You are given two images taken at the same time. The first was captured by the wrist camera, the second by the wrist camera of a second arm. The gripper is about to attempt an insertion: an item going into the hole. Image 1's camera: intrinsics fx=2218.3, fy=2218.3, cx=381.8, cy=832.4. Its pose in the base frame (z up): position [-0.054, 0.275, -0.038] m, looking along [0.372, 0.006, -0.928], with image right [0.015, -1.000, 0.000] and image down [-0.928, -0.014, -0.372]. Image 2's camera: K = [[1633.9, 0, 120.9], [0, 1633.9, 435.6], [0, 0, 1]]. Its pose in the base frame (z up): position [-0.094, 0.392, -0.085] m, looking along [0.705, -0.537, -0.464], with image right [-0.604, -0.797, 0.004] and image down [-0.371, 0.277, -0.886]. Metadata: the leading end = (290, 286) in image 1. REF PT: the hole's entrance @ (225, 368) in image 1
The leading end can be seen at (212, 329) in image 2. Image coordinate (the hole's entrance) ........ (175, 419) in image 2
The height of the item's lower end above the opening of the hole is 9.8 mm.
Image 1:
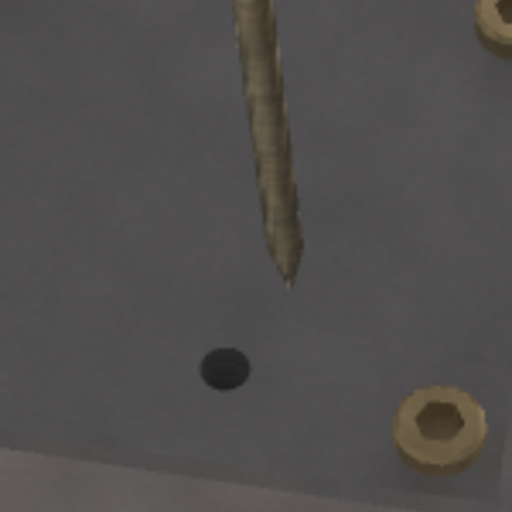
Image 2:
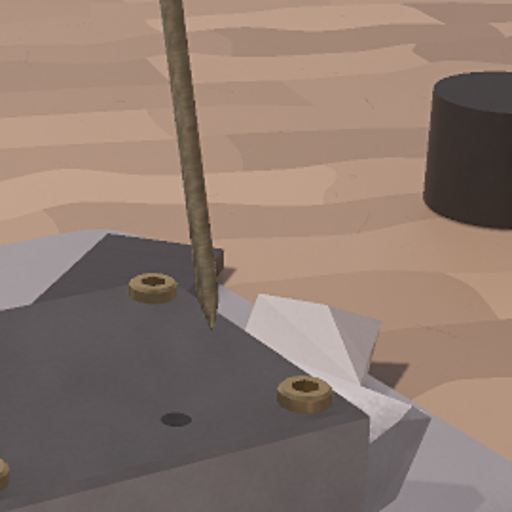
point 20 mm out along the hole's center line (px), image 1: (203, 183)
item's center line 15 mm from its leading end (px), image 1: (266, 104)
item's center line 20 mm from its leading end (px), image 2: (190, 155)
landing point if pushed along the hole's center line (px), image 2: (209, 408)
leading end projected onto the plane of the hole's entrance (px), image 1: (296, 370)

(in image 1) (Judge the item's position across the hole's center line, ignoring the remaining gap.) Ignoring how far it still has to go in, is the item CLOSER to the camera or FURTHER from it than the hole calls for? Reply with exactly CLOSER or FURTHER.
CLOSER

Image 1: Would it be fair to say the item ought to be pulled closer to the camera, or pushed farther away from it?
pushed

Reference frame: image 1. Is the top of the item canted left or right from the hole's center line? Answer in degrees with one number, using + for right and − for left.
-3

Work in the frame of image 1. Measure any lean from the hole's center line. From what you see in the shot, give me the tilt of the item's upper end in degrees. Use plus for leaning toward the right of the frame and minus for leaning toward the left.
-3°

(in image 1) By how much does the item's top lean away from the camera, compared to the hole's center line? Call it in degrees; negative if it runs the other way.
9

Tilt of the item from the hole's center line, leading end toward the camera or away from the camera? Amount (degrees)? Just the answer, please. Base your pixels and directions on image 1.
toward, 9°

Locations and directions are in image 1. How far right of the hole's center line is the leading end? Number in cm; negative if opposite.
0.5

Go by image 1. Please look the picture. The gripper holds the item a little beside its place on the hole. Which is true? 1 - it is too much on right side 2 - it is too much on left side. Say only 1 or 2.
1

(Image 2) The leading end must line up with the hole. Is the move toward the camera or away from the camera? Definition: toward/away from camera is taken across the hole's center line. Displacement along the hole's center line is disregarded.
toward

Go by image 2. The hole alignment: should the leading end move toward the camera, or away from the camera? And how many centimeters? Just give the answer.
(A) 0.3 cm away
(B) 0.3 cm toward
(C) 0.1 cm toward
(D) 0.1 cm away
B
